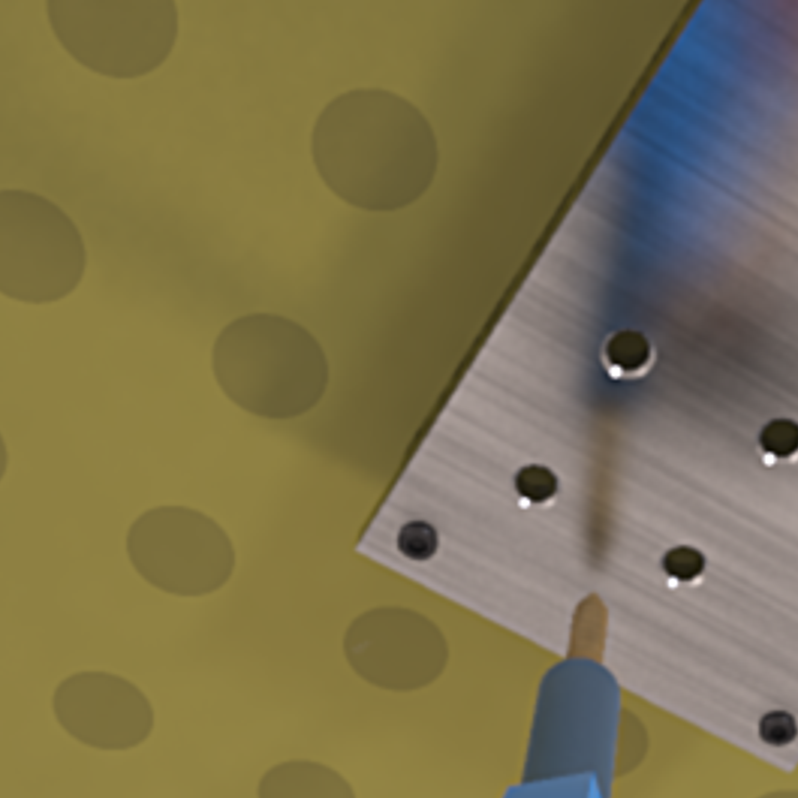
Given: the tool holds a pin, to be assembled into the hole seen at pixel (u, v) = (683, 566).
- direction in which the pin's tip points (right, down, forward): [0.06, -0.50, 0.86]

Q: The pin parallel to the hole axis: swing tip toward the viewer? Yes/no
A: yes
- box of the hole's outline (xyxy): [662, 549, 704, 584]
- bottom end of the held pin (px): (594, 593)
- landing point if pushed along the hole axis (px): (594, 584)

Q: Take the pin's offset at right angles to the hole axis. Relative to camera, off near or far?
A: Far
